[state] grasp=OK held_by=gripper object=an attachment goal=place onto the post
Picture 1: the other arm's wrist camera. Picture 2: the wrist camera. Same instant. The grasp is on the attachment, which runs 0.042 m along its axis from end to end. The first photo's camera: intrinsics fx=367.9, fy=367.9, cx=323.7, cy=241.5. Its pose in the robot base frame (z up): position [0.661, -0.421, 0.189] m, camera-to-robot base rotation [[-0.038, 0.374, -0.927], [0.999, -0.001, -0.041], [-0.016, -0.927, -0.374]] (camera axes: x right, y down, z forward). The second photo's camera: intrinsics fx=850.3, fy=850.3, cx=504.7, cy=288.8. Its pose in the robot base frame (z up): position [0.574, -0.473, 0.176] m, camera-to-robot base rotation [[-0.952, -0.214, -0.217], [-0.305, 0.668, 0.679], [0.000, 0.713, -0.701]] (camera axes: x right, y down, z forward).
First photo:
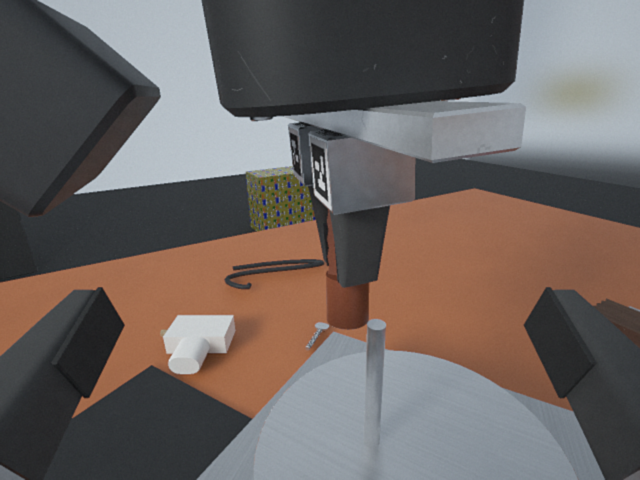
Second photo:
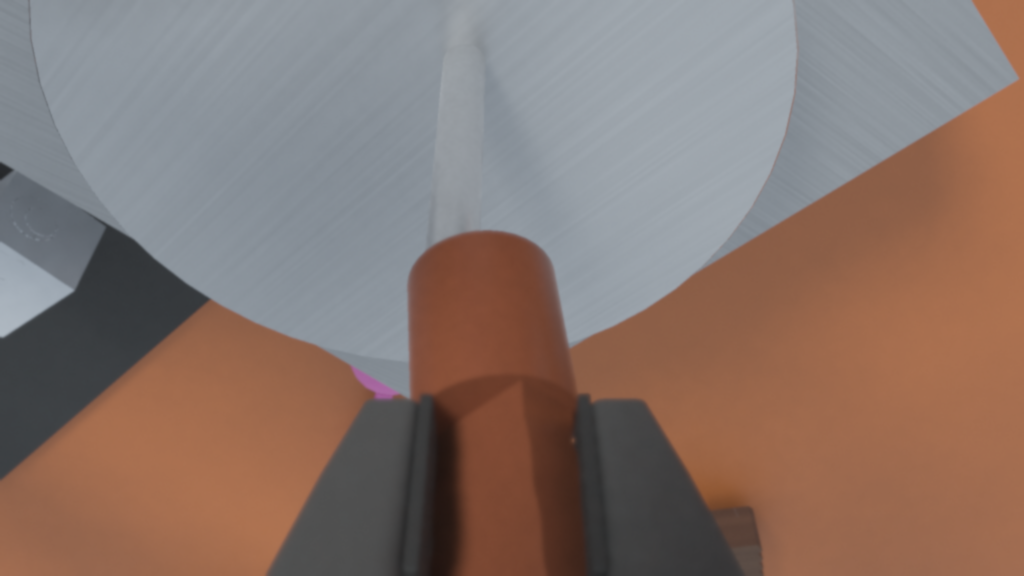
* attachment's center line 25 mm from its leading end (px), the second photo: x=508, y=529
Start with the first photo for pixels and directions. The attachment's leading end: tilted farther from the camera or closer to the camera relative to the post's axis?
closer
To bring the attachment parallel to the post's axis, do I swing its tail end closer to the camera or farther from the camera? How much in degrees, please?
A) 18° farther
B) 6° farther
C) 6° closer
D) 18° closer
C
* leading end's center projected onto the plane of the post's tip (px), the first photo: x=347, y=322
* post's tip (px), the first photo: x=376, y=324
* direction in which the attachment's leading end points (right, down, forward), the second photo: [-0.10, -0.73, 0.68]
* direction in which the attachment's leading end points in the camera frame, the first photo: [0.02, 0.96, 0.28]
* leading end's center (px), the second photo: x=481, y=282
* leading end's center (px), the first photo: x=347, y=319
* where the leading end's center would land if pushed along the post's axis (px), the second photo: x=481, y=273
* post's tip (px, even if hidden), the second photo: x=447, y=334
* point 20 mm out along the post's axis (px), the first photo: x=379, y=269
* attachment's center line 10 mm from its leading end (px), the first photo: x=347, y=291
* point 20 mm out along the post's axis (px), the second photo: x=436, y=511
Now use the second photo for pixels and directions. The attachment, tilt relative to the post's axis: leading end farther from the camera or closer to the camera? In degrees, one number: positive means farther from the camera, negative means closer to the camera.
-1
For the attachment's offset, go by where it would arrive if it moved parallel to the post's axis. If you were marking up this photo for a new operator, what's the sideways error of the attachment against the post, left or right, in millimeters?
Right, 3.1 mm
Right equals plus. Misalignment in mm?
3.1 mm
